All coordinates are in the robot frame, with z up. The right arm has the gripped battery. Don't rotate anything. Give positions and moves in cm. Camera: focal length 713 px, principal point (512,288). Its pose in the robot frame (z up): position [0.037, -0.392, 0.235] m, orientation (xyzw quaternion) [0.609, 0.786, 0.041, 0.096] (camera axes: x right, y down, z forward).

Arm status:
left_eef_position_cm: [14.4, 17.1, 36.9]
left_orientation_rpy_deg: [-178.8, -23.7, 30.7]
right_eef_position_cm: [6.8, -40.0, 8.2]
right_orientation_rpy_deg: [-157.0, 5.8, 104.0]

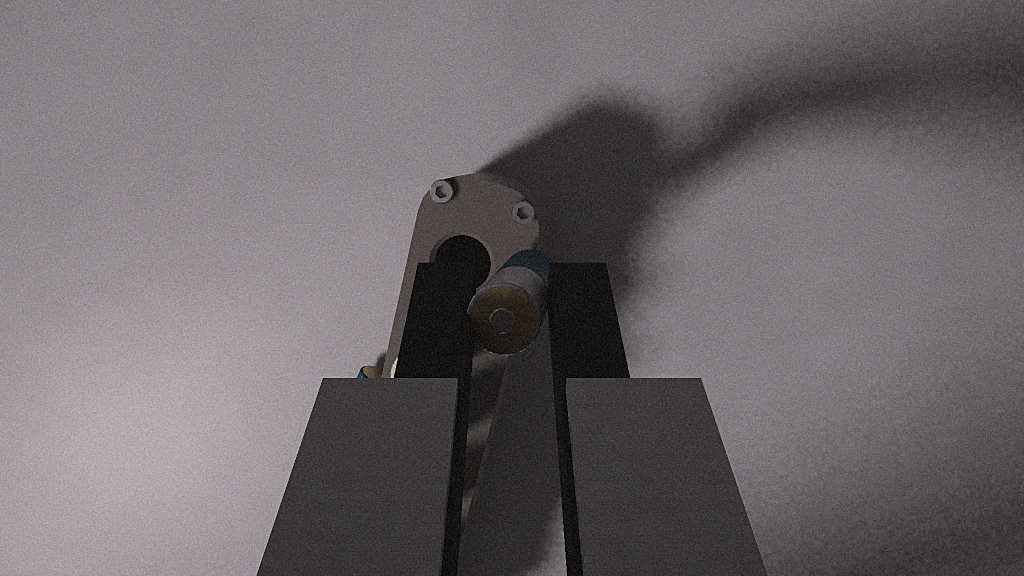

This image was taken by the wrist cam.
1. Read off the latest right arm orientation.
[-157.0, 5.8, 104.0]

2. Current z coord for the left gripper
36.9 cm

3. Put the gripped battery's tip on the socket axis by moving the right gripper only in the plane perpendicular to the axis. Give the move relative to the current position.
[0.3, -1.9, 0.0]
